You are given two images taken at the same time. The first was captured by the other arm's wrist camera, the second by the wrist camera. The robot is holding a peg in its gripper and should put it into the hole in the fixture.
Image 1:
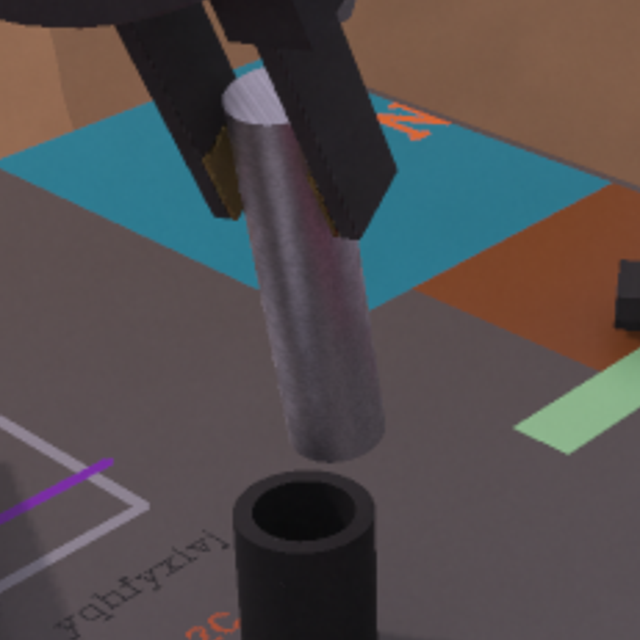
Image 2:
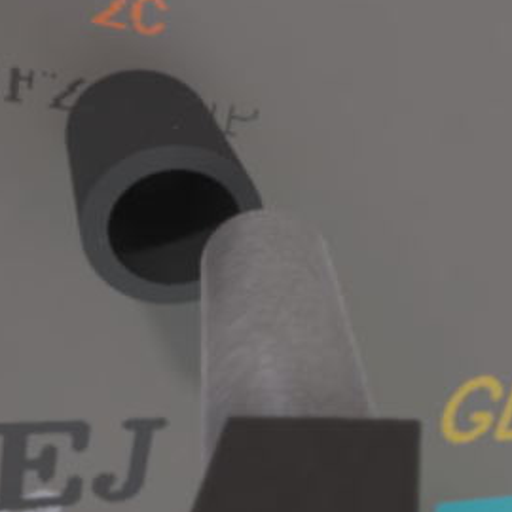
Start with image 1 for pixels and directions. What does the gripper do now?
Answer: Swing the peg's back end 6° to the right and 8° further from the camera, pivoting on its tip. Shift the peg 7 mm to the left and 8 mm nearer to the camera. Then guide it straight in.

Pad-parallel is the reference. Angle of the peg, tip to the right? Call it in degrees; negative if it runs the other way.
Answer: -3
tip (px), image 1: (337,429)
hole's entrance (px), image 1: (304,510)
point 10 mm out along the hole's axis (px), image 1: (302,466)
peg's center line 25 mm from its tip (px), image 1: (319,325)
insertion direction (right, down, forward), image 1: [0.00, 0.83, 0.56]
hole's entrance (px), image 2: (177,229)
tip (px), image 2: (266,266)
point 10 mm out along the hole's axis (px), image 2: (188,260)
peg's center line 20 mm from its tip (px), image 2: (278,344)
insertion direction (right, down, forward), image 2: [-0.43, -0.50, 0.76]
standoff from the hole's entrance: 12 mm
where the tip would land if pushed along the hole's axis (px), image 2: (246,228)
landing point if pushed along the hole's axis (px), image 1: (338,484)

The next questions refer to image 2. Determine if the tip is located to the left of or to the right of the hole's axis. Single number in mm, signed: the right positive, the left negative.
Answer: 10

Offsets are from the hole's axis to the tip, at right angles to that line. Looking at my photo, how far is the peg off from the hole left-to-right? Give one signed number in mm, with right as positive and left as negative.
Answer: +10 mm
